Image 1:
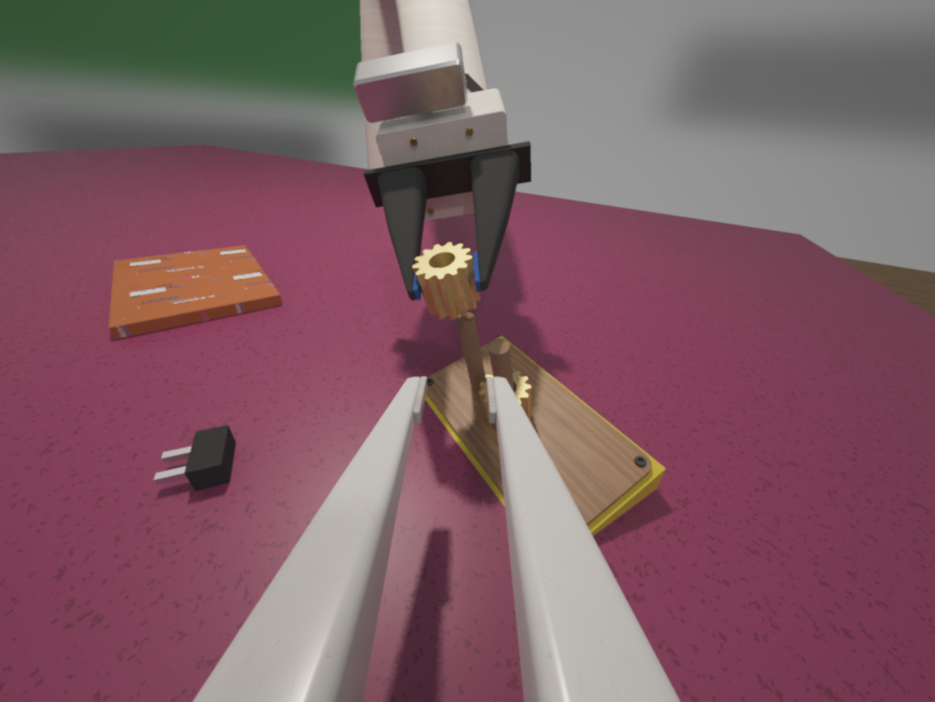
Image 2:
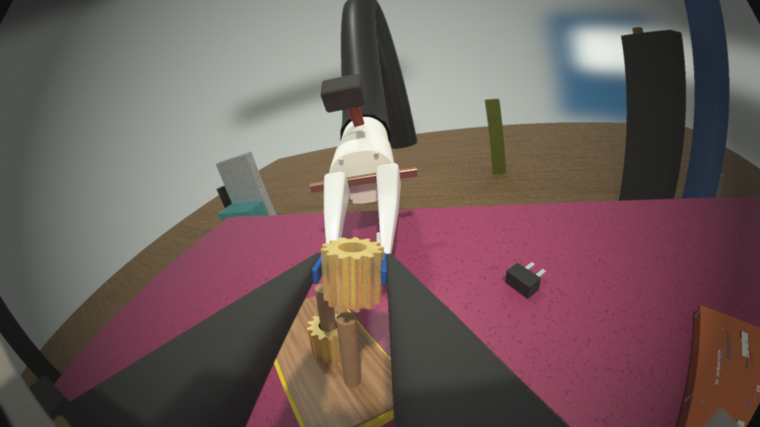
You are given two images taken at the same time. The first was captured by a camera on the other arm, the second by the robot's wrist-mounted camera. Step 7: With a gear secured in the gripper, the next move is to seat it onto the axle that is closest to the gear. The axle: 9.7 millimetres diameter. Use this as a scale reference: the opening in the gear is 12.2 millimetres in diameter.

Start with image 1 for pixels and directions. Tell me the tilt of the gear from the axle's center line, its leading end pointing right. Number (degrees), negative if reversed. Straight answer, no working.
2.2

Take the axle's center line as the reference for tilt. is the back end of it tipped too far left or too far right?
left

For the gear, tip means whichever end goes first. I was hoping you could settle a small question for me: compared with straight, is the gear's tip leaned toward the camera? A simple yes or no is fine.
No

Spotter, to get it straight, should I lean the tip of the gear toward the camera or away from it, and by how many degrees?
Toward the camera, 5.5°

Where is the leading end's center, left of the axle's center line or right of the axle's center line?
left

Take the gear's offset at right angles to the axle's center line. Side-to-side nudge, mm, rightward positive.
4 mm
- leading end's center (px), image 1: (453, 301)
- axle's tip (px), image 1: (465, 317)
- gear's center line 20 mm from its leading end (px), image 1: (444, 267)
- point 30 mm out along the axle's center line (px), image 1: (454, 266)
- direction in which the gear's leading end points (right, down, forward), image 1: [0.18, 0.65, 0.74]
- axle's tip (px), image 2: (346, 318)
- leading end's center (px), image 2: (352, 296)
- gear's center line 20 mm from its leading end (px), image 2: (352, 255)
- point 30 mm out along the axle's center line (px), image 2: (341, 264)
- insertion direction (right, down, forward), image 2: [0.00, 0.95, 0.32]
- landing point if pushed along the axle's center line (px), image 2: (354, 316)
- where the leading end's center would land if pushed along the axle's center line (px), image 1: (458, 320)
